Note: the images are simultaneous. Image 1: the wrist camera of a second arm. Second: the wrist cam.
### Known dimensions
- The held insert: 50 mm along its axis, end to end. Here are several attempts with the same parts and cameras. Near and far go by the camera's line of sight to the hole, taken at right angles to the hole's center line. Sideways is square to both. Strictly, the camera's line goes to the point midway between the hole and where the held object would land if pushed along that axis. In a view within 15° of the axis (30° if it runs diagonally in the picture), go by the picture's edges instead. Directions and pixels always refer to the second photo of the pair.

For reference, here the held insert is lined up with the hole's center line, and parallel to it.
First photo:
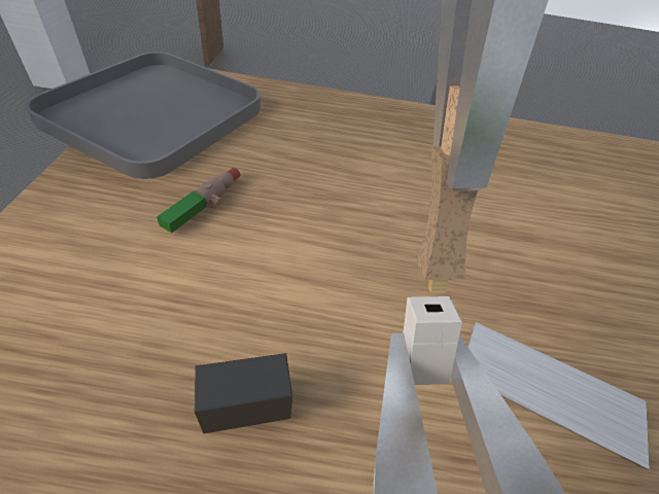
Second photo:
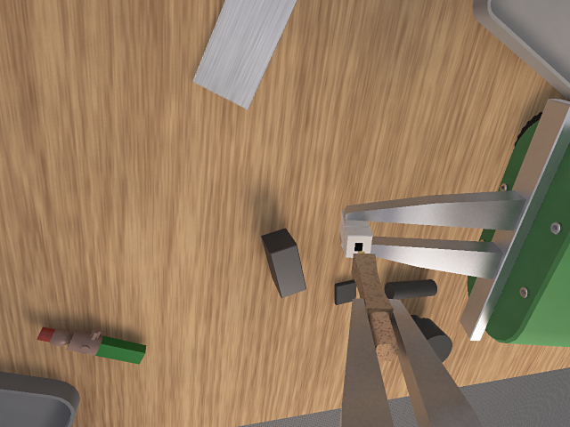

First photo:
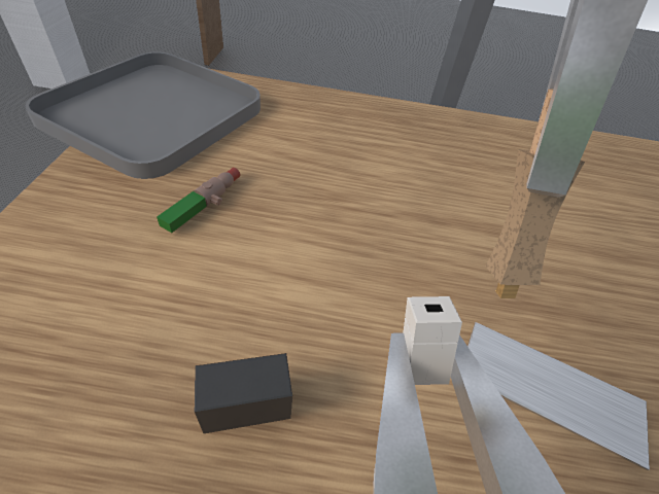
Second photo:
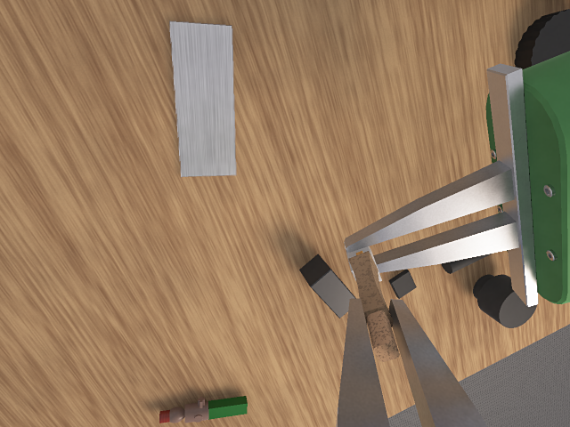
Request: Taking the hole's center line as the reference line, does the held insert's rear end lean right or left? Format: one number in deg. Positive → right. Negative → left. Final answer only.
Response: -1.3
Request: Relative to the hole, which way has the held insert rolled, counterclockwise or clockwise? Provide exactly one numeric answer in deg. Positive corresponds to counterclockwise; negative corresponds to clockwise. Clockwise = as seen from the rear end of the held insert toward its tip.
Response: 2.2
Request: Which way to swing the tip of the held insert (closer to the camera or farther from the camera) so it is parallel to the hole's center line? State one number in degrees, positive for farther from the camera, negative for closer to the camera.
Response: -2.9
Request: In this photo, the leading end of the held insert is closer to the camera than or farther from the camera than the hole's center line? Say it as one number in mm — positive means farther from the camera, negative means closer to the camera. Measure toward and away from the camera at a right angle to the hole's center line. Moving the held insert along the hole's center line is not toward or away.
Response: -17.6

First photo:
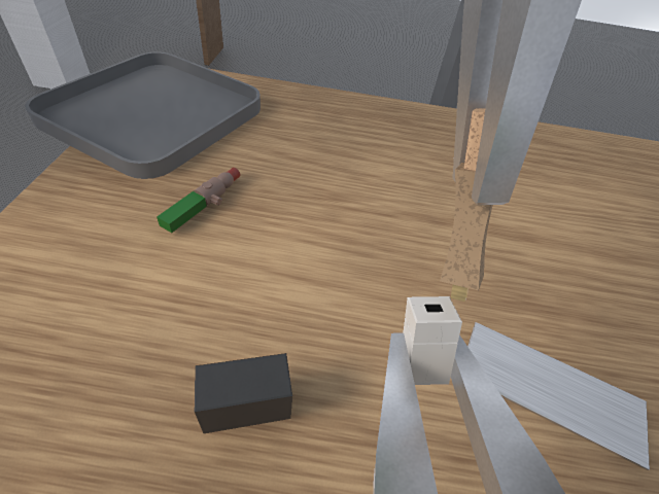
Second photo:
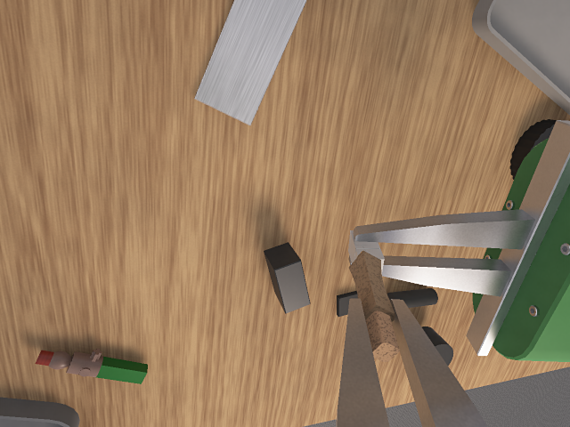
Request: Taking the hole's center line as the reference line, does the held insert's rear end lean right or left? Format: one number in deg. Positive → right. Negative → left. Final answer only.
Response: -3.0
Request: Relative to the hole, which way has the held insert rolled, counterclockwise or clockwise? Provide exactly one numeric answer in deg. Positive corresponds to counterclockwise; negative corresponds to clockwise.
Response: -30.2
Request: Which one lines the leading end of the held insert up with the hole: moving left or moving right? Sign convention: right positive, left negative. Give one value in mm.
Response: 1.0
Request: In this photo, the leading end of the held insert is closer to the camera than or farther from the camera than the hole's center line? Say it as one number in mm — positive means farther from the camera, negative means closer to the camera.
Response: -9.1

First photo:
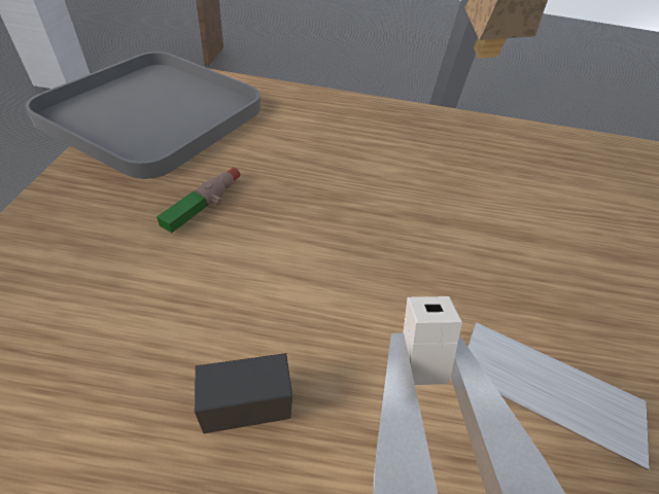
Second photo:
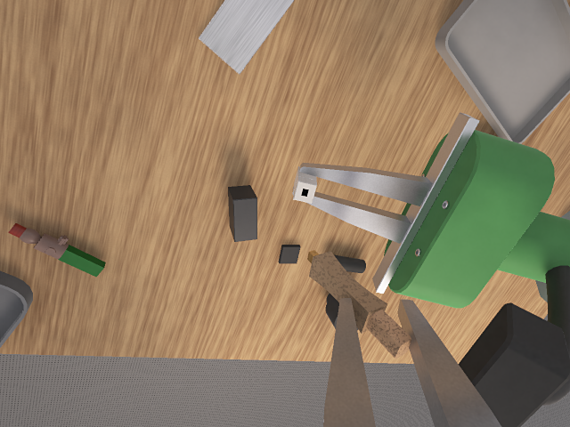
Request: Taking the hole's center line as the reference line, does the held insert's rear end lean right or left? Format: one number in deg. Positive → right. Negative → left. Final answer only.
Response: 33.4
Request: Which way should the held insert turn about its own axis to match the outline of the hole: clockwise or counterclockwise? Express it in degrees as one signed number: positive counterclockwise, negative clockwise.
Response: -6.6
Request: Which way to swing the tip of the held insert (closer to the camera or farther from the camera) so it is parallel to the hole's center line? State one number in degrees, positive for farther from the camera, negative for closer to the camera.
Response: 10.1
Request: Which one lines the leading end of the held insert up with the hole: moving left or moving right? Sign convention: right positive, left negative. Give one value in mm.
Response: -1.7
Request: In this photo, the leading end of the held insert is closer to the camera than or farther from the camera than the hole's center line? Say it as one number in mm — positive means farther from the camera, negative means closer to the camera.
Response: -0.9

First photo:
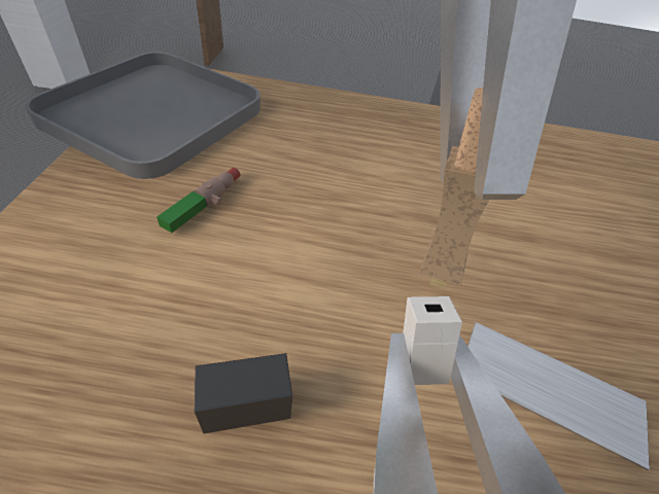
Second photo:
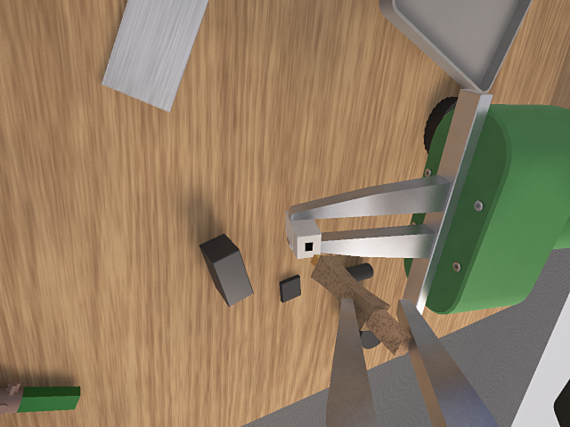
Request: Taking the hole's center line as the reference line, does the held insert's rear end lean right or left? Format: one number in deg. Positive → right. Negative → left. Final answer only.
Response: 15.3
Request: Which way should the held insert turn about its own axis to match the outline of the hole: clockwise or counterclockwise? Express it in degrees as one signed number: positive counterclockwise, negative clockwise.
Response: 23.9
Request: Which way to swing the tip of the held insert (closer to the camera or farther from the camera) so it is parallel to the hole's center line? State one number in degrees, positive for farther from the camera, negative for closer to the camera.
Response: 7.6
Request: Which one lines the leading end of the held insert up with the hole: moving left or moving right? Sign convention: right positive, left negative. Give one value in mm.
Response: -0.2
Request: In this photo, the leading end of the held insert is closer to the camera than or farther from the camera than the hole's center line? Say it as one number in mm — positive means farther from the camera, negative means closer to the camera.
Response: 0.1

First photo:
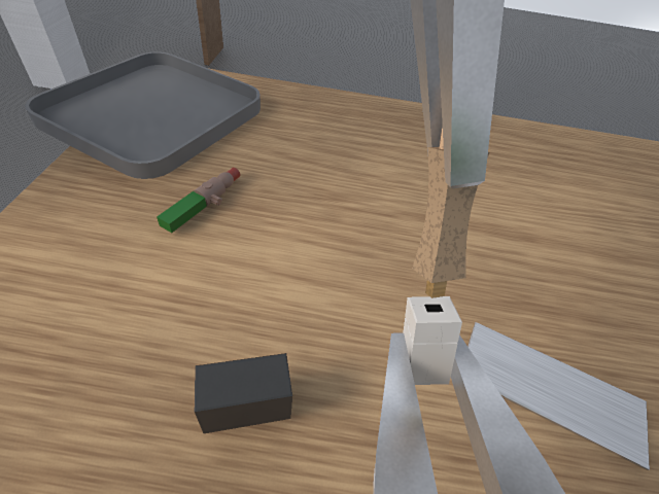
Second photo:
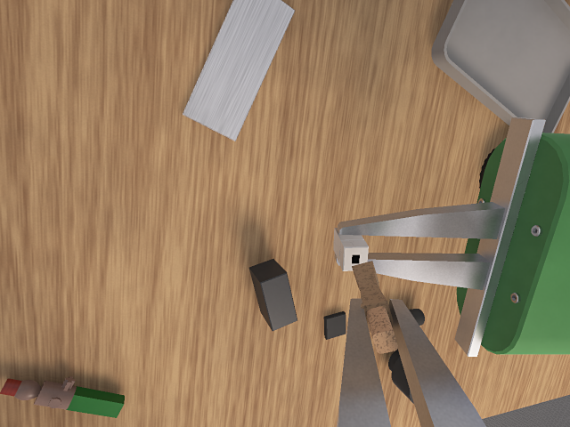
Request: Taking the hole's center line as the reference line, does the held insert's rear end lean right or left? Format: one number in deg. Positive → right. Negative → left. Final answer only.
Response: -5.6
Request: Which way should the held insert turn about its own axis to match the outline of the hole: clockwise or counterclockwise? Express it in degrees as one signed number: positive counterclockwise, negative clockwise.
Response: -18.6
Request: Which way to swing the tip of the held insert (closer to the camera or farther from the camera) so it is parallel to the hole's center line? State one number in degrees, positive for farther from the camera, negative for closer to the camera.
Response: -6.2
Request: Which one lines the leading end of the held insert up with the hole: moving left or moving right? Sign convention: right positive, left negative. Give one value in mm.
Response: -1.2
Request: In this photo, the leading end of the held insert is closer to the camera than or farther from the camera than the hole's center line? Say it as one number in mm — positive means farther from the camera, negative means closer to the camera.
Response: 1.8
